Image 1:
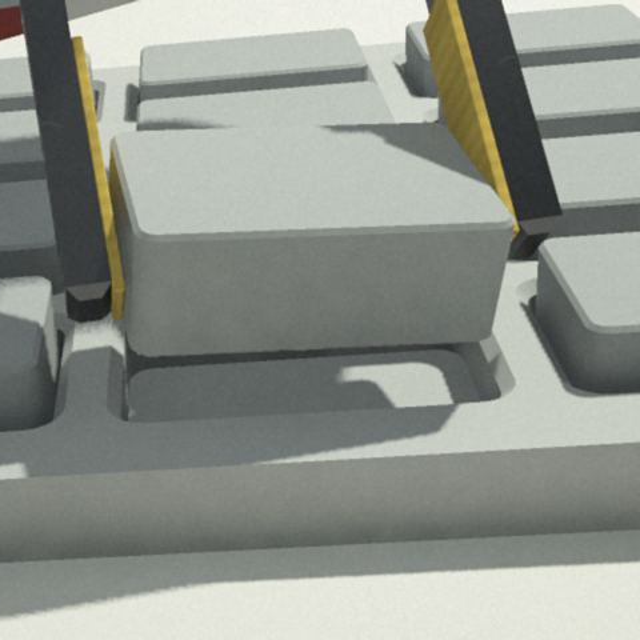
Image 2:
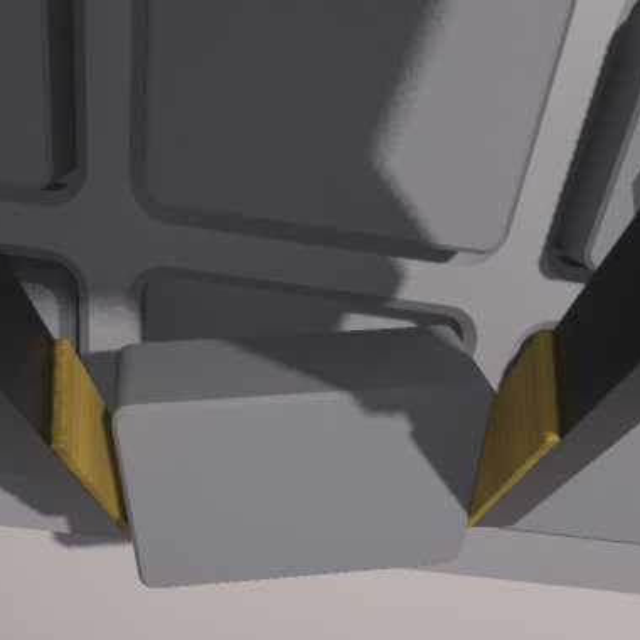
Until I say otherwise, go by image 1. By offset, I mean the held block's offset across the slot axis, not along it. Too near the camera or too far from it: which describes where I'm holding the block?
Too near the camera.

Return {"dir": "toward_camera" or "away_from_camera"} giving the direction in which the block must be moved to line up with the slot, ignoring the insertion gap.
{"dir": "away_from_camera"}

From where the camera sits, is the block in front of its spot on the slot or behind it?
in front

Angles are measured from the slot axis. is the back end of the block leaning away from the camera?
no

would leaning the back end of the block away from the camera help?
yes

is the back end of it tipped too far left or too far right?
right

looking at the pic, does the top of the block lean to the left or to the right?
right

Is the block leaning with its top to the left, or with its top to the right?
Top to the right

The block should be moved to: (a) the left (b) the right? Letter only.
b

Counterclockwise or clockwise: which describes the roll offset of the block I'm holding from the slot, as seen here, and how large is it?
Counterclockwise, 8°.

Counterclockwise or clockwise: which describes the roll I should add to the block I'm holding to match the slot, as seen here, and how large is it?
Clockwise, 8°.
